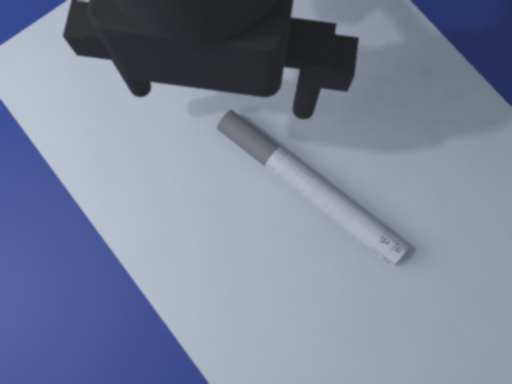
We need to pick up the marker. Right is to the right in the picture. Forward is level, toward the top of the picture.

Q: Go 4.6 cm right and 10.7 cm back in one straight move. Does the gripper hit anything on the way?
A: No.
